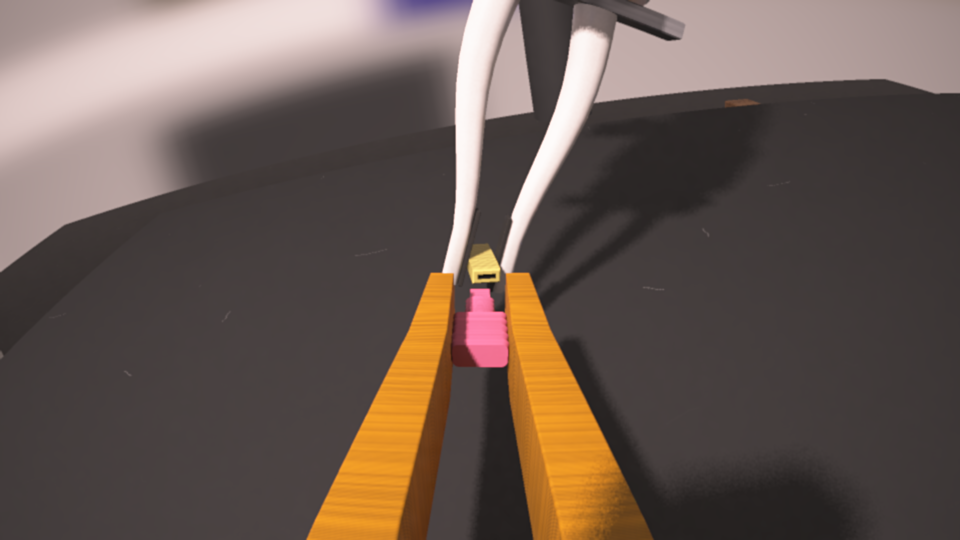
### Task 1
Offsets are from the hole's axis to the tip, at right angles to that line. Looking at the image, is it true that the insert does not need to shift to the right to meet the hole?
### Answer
No

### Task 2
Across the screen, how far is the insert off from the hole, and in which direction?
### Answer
3.3 mm to the left

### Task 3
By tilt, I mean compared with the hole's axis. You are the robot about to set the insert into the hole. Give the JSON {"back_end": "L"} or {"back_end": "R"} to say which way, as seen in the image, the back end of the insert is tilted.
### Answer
{"back_end": "L"}

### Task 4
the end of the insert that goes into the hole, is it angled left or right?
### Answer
right

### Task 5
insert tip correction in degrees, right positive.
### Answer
-8

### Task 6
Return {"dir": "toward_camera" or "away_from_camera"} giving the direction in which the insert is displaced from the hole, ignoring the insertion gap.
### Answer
{"dir": "toward_camera"}

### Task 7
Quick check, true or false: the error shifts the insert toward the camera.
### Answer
True
